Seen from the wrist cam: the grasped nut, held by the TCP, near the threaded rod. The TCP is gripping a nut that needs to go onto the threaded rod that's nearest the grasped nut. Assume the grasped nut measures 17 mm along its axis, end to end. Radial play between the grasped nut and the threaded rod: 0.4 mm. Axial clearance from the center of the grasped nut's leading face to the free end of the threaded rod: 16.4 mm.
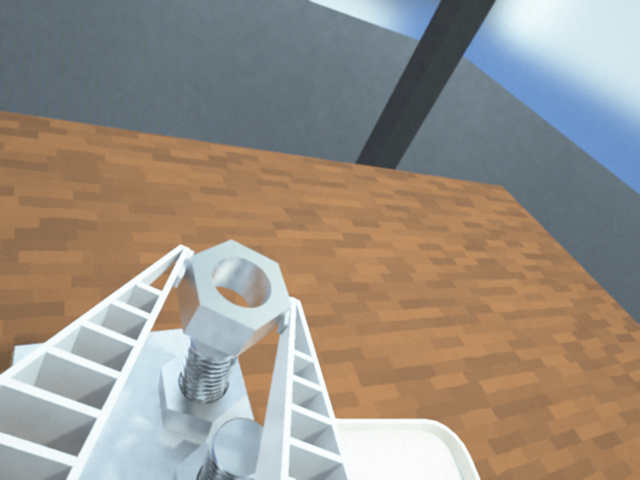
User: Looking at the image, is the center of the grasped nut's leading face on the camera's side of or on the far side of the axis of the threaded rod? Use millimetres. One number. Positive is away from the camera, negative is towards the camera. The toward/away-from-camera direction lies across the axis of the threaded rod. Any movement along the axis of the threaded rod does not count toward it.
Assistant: 0.0

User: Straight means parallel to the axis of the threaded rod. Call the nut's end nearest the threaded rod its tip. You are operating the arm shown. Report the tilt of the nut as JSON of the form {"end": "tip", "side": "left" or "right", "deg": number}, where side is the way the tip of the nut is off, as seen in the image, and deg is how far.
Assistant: {"end": "tip", "side": "left", "deg": 11}

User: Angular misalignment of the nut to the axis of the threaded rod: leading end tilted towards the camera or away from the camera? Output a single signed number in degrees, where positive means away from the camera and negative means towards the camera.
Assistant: 0

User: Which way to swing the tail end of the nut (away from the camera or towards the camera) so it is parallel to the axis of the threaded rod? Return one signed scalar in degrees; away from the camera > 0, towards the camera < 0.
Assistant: 0

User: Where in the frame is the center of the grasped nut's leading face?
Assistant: [224, 310]

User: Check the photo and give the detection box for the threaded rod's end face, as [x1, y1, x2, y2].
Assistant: [191, 318, 240, 358]

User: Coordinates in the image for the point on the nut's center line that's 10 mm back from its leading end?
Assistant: [234, 293]

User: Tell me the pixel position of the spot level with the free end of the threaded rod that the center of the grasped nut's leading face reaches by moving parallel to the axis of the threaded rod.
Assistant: [216, 337]

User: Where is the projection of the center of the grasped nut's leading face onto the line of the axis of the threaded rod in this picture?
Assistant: [224, 310]

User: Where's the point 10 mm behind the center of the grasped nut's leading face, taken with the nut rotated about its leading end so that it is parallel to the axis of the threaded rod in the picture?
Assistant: [229, 292]
